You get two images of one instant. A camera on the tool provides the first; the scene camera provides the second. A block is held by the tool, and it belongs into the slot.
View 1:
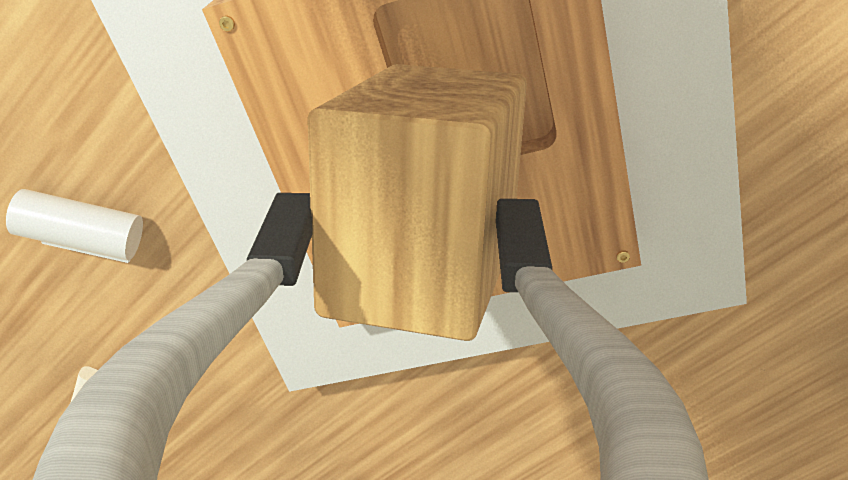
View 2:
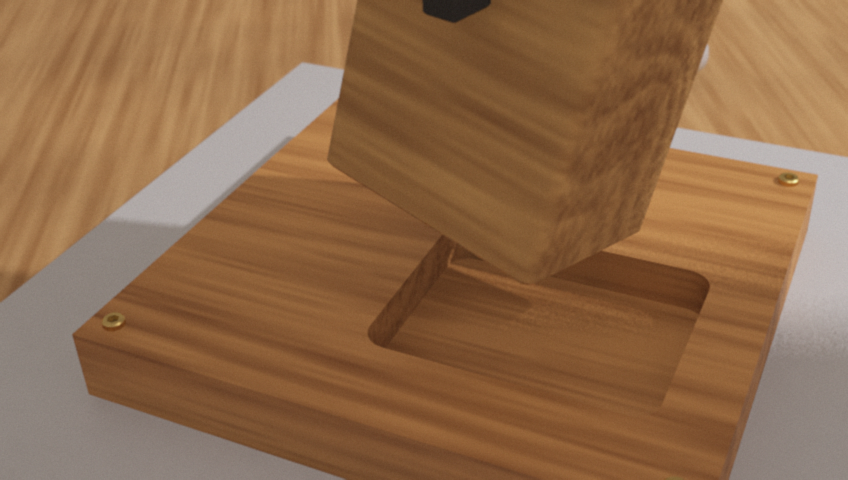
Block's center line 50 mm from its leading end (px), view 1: (404, 217)
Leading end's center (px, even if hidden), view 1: (452, 155)
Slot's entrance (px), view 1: (468, 80)
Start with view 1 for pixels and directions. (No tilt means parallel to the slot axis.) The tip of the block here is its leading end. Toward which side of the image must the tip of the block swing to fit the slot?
Left
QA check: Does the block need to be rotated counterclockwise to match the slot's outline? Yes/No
Yes
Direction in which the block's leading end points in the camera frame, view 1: [0.25, -0.38, 0.89]
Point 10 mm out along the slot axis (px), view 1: (468, 92)
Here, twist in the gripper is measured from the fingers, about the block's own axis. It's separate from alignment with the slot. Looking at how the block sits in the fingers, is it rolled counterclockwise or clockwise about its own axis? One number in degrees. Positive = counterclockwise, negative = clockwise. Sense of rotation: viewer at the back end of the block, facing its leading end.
-0.9
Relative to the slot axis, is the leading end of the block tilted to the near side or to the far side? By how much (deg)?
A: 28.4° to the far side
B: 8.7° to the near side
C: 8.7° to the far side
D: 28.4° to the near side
C
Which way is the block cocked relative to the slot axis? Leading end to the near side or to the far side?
Far side
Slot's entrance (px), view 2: (541, 307)
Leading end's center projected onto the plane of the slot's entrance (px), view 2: (484, 264)
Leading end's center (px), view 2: (483, 197)
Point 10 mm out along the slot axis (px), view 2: (543, 263)
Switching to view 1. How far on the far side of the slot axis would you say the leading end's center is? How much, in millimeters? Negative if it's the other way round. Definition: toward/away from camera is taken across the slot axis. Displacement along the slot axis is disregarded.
16.9
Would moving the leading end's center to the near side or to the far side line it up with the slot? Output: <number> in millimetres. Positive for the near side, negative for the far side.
16.9
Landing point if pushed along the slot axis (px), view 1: (452, 134)
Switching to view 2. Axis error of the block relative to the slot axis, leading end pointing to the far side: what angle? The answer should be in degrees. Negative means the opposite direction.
-5.5
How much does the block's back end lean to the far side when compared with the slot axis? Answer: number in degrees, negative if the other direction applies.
5.5
